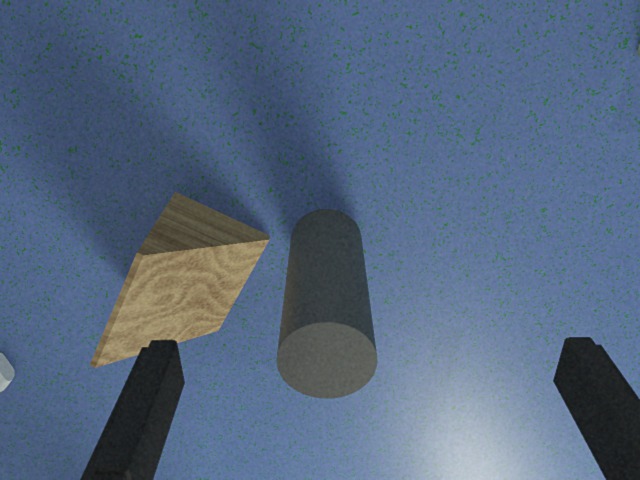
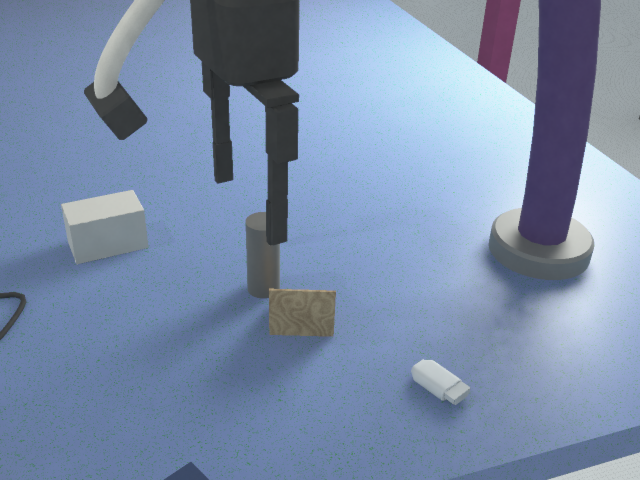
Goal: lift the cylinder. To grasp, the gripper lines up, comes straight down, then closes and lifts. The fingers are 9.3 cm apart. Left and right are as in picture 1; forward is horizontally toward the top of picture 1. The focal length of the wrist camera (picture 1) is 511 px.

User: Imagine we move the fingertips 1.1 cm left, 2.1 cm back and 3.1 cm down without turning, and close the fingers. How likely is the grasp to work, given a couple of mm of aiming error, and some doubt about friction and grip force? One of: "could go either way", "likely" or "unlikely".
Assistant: could go either way
